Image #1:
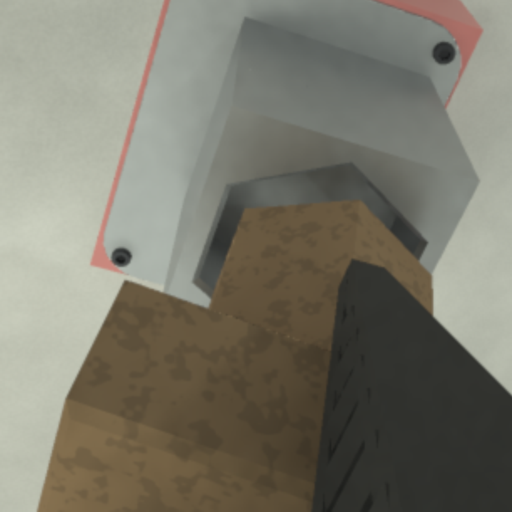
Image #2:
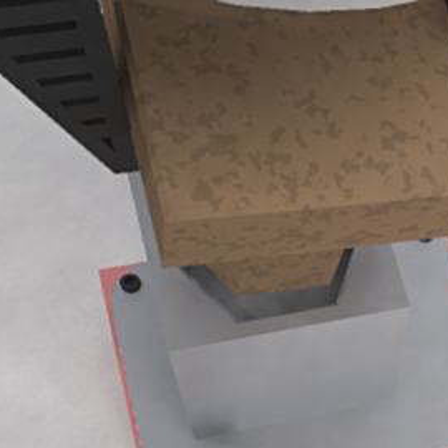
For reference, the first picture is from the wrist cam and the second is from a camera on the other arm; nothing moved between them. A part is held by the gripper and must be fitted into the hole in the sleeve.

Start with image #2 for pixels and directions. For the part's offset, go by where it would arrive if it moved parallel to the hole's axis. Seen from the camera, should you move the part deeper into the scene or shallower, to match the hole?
Shallower
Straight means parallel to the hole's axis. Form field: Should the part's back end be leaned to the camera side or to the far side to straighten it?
The back end should be leaned 6° to the far side.
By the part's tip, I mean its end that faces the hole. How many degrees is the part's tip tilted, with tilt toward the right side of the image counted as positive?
-9°
